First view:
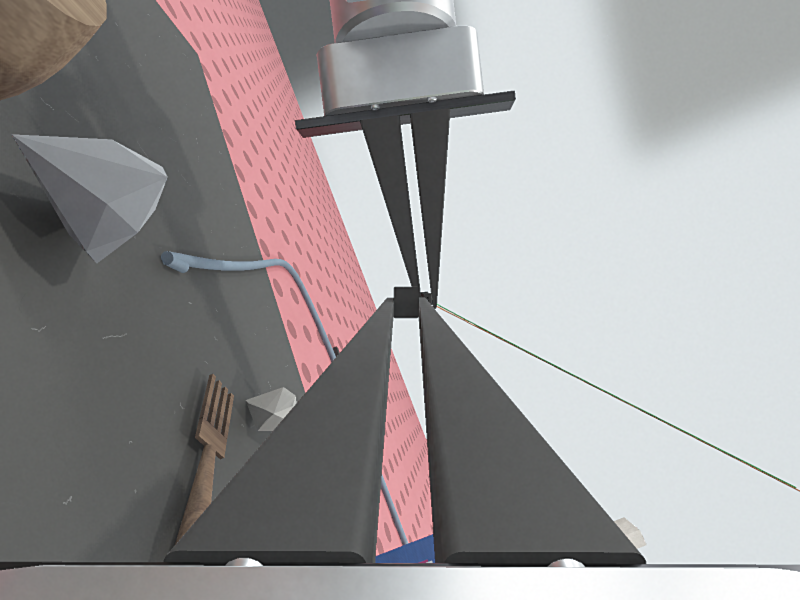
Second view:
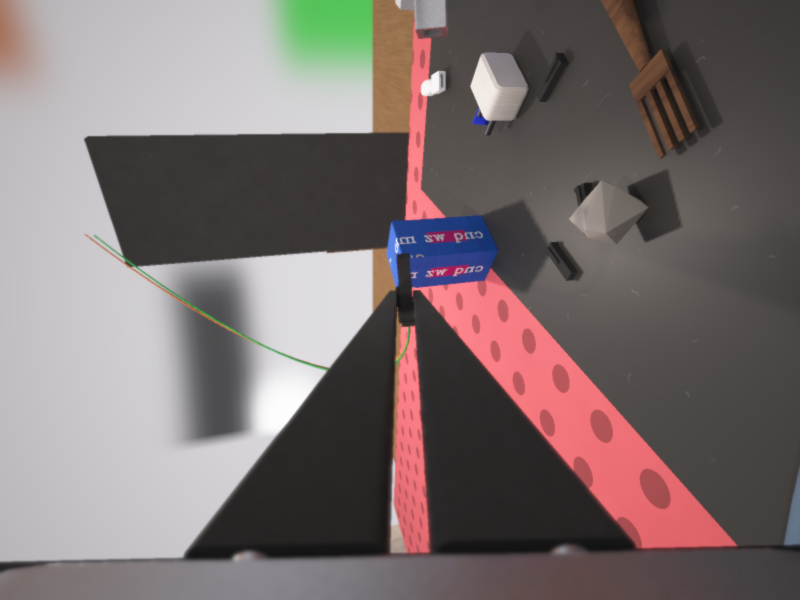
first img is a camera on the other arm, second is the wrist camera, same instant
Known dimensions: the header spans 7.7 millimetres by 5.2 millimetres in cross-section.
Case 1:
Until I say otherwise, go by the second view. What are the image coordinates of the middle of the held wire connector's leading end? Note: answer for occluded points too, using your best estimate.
(402, 255)
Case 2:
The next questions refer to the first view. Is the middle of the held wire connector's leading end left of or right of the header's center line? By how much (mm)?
Right, 12.7 mm
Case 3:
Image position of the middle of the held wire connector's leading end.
(427, 299)
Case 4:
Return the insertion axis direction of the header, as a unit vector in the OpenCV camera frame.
[0.00, 0.03, -1.00]
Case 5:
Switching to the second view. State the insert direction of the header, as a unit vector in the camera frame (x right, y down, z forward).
[-0.05, -0.94, -0.33]
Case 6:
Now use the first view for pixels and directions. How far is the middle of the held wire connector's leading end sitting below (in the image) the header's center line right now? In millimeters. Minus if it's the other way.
1.2
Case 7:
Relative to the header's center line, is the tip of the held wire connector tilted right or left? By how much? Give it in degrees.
Right, 2°
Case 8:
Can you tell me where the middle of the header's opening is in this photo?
(406, 300)
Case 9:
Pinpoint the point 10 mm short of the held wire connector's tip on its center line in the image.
(426, 299)
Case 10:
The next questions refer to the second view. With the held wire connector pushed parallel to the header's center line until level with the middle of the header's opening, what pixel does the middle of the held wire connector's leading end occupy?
(390, 37)
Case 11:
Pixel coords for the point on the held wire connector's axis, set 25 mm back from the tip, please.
(408, 320)
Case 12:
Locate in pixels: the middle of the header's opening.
(432, 33)
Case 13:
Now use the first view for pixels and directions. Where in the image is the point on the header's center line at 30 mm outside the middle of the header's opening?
(406, 298)
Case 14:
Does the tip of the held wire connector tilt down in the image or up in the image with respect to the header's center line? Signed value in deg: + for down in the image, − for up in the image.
0
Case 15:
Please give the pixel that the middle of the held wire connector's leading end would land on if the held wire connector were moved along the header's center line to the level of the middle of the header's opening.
(436, 303)
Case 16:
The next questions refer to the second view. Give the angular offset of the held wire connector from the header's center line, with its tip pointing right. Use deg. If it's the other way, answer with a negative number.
-2
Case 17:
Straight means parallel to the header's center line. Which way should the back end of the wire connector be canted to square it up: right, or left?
It should be canted left.
